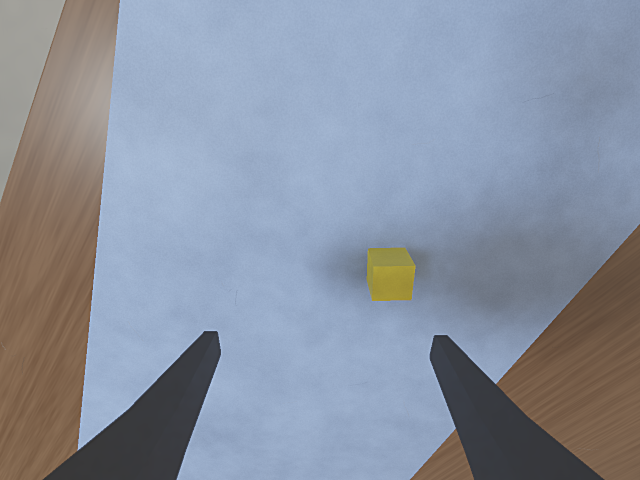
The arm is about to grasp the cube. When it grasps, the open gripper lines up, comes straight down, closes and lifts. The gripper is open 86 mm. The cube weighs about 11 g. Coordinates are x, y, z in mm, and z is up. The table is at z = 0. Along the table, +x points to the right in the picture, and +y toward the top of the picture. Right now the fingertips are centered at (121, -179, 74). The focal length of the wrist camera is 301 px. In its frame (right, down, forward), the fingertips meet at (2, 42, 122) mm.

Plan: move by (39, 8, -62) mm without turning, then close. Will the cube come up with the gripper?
Yes
